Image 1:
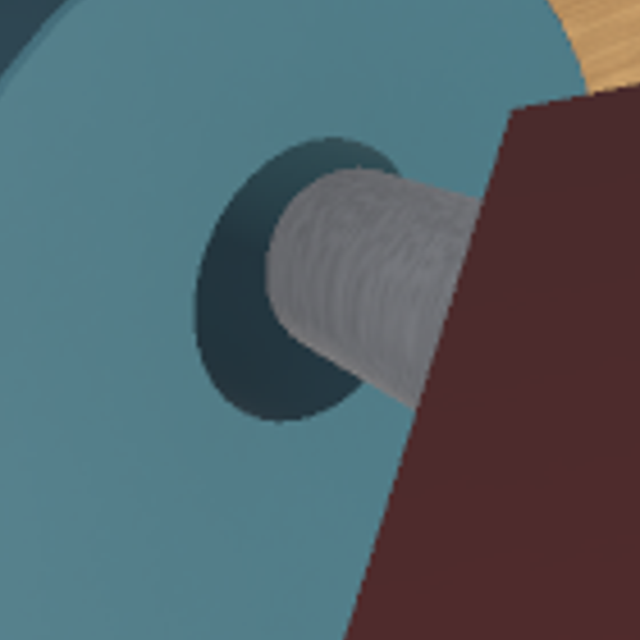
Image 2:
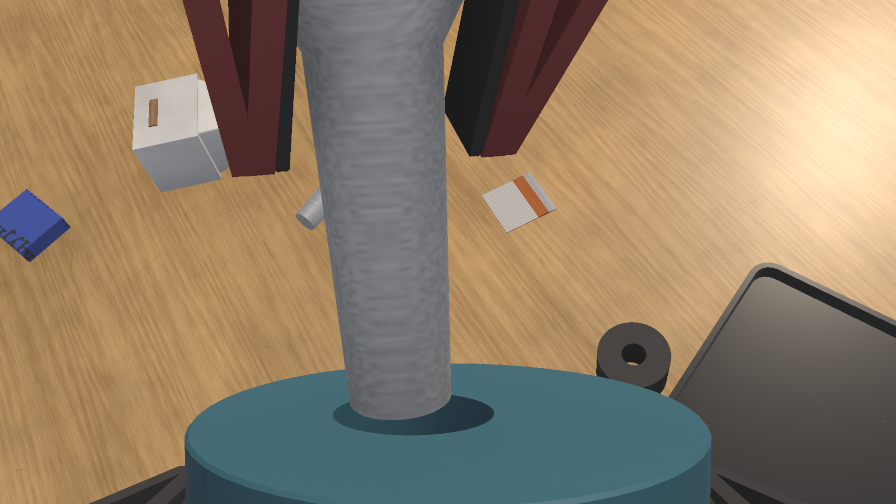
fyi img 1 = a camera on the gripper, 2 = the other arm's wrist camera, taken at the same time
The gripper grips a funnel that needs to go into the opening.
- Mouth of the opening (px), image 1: [311, 282]
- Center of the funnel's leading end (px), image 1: [349, 261]
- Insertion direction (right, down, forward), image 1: [-0.64, -0.31, 0.70]
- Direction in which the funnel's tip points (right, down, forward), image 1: [-0.49, -0.27, 0.83]
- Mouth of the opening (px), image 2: [413, 412]
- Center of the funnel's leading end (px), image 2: [400, 396]
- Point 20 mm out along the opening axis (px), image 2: [413, 227]
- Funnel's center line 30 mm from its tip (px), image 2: [378, 124]
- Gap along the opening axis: 1 mm
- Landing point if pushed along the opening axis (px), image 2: [400, 408]
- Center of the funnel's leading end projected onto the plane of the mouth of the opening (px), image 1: [335, 255]
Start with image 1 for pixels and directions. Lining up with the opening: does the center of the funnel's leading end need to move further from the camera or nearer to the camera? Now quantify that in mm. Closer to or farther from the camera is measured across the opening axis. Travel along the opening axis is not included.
Nearer, 1 mm
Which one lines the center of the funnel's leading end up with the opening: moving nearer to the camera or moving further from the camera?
Nearer
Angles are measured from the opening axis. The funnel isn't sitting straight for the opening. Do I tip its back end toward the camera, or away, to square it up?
Away
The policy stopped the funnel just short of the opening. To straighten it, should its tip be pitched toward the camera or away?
Its tip should be pitched toward the camera.
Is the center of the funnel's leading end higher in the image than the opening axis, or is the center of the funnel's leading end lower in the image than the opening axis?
Higher
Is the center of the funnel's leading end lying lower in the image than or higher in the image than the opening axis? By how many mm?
Higher, 2 mm
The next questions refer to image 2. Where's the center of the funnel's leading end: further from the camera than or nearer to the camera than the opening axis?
Further
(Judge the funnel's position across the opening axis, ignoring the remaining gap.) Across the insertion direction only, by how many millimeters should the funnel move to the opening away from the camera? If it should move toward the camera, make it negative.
-2 mm
